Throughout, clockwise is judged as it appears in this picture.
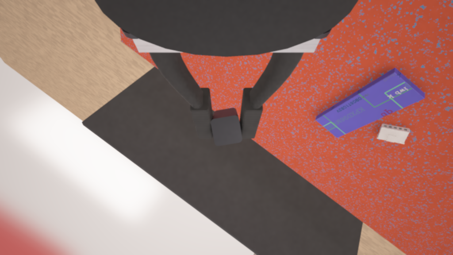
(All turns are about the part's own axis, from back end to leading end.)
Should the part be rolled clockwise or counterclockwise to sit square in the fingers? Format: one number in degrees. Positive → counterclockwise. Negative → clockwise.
-10
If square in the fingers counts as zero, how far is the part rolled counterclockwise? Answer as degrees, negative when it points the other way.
10
